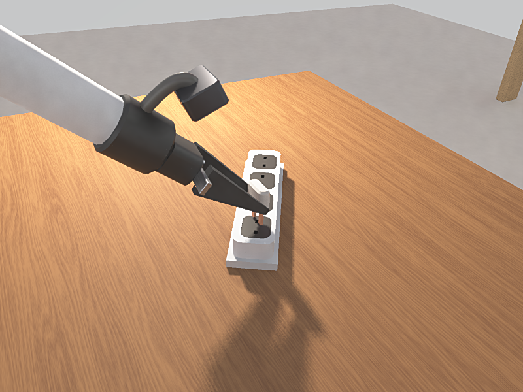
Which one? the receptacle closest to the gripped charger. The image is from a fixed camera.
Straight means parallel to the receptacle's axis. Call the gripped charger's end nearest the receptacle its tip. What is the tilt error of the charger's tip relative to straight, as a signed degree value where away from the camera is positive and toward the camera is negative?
-8.4°
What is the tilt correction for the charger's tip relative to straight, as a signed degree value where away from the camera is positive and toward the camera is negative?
+8.4°
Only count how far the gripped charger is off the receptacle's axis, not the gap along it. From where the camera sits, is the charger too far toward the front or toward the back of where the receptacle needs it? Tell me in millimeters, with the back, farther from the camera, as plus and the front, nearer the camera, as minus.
+8.2 mm
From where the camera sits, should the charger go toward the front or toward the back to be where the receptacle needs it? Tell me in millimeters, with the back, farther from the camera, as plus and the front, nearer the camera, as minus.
-8.2 mm
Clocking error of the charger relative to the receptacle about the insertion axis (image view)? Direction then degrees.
CCW 26.6 deg
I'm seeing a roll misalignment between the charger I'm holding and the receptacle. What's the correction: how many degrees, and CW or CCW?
26.6° CW
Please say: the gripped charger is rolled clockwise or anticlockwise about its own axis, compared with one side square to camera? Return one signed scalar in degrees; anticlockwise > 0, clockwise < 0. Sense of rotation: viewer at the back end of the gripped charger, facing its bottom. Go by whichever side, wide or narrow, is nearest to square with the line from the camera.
23.7
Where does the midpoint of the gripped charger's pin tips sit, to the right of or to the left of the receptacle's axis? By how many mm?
Right, 0.8 mm
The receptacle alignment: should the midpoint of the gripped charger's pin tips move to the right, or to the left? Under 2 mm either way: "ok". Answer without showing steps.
ok
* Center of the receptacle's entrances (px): [256, 226]
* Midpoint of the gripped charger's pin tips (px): [257, 220]
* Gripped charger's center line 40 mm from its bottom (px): [258, 190]
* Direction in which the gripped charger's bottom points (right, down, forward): [-0.04, 0.90, 0.43]
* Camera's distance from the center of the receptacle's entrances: 56.7 cm
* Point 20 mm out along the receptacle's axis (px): [256, 213]
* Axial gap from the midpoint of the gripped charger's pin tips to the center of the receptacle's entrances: 3.7 mm
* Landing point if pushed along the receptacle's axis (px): [257, 222]
